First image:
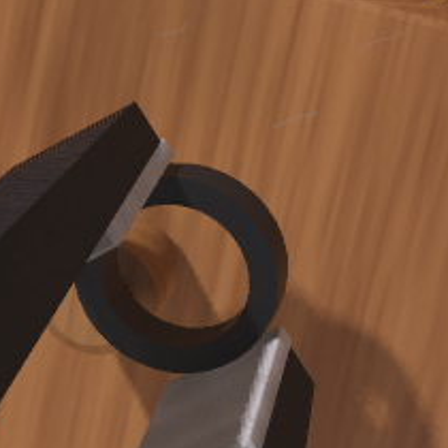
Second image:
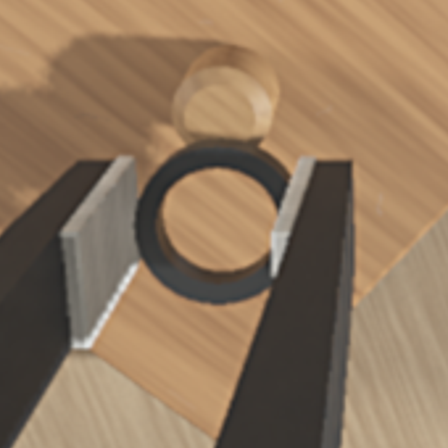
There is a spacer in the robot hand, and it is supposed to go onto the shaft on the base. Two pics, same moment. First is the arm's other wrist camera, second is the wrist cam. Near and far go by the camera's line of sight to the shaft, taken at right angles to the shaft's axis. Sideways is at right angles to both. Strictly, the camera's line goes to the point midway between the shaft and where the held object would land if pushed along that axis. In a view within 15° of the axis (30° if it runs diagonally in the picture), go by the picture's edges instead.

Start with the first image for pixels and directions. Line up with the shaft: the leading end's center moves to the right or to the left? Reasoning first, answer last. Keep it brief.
Leading end at [188, 259], shaft at [91, 304]
Gap along the axis ≈ 2.2 mm
Pushed straight on, it lands at [193, 251]
Its miss has a component of 105.0 px to the right
Scale that way ≈ 9.02 px/mm
Offset = 105.0 / 9.02 = 11.6 mm
Answer: left
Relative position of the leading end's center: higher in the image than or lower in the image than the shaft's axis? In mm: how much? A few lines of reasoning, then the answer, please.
Leading end at [188, 259], shaft at [91, 304]
Gap along the axis ≈ 2.2 mm
Pushed straight on, it lands at [193, 251]
Its miss has a component of 54.0 px toward the top of the picture
Scale that way ≈ 8.6 px/mm
Offset = 54.0 / 8.6 = 6.3 mm
Answer: 6.3 mm higher
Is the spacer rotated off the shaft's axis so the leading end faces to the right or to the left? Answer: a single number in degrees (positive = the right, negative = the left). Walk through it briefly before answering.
Leading end at [188, 259]
10 mm back along its center line: [158, 296]
If it were straight, that would be at [166, 293]
The difference has a component of 8.4 px to the left
At about 9.77 px/mm, that's 8.4 / 9.77 = 0.9 mm
Its tail end leans asin(0.9 / 10) = 5° that way, so its leading end points to the right
Answer: 5
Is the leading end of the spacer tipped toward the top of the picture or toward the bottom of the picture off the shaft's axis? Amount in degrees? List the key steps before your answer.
Leading end at [188, 259]
10 mm back along its center line: [158, 296]
If it were straight, that would be at [166, 293]
The difference has a component of 3.5 px toward the bottom of the picture
At about 9.28 px/mm, that's 3.5 / 9.28 = 0.4 mm
Its tail end leans asin(0.4 / 10) = 2° that way, so its leading end points toward the top of the picture
Answer: 2 deg up
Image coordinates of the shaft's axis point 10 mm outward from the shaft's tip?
[63, 341]
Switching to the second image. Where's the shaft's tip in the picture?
[219, 118]
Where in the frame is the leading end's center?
[222, 215]
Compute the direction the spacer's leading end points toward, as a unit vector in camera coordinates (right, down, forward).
[-0.07, -0.17, 0.98]
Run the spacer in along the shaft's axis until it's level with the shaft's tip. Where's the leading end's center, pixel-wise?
[225, 208]
